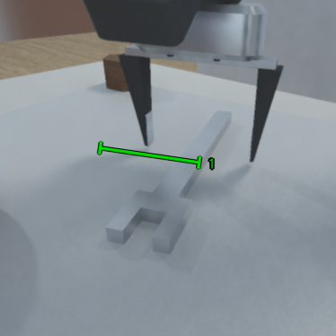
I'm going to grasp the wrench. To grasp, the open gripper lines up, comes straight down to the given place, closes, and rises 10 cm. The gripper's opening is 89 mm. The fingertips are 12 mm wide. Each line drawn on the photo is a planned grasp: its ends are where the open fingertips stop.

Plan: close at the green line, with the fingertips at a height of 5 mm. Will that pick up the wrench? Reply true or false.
false
